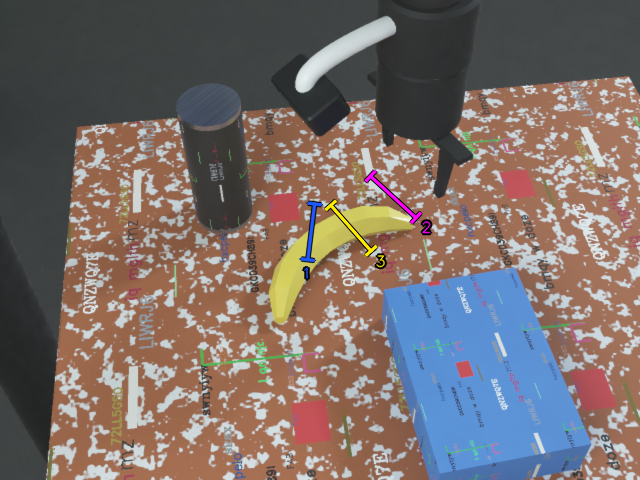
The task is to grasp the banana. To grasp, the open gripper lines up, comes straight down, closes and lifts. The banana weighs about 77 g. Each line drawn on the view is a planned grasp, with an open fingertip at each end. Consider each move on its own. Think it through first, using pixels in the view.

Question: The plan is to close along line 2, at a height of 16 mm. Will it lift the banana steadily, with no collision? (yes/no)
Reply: Open fingertips: [370, 176] and [416, 217]
Way in: clear.
Between the pads: nothing. They close 3 mm short of it.
Answer: no

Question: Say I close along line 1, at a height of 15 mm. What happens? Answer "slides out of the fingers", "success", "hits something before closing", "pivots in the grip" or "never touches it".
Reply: Open fingertips: [307, 259] and [314, 203]
Way in: a finger hits the banana at [308, 252].
Answer: hits something before closing
